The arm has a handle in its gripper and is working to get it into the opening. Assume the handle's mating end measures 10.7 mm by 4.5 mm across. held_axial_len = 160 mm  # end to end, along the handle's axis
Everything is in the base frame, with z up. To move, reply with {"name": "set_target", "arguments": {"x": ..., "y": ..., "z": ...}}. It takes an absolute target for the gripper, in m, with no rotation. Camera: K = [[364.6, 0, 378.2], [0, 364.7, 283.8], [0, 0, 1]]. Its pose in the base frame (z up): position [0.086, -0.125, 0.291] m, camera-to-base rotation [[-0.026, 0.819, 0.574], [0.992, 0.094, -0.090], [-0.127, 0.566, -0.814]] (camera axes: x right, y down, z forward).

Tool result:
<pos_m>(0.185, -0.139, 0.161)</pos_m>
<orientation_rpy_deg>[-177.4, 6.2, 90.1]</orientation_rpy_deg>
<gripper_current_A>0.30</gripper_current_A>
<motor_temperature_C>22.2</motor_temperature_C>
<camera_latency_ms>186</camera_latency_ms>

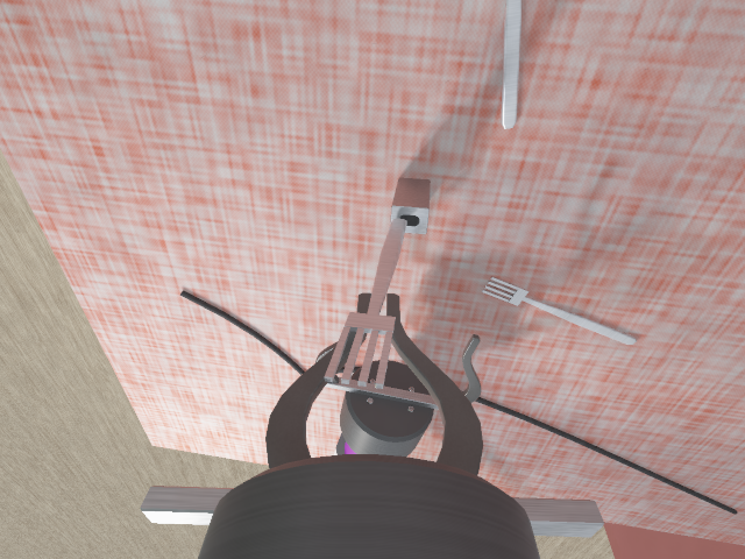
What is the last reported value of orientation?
[-177.4, 6.2, 90.1]

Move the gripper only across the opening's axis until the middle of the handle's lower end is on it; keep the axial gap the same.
{"name": "set_target", "arguments": {"x": 0.185, "y": -0.133, "z": 0.161}}
